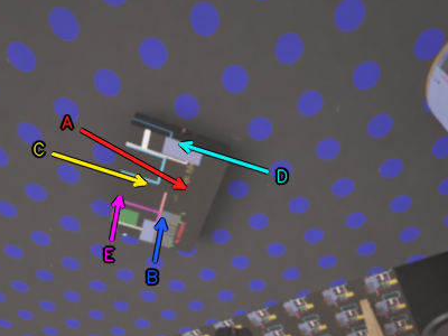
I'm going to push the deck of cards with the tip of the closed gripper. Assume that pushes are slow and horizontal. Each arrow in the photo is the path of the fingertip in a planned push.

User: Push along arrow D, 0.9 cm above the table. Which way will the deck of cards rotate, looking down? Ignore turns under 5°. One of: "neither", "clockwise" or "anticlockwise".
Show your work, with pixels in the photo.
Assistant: The push goes from (267, 171) to (181, 144).
In the photo, it goes mostly left.
The center of mass is at (166, 191).
The push's line passes above the center of mass.
Pushing left, above the center of mass, turns it counterclockwise.
Answer: anticlockwise
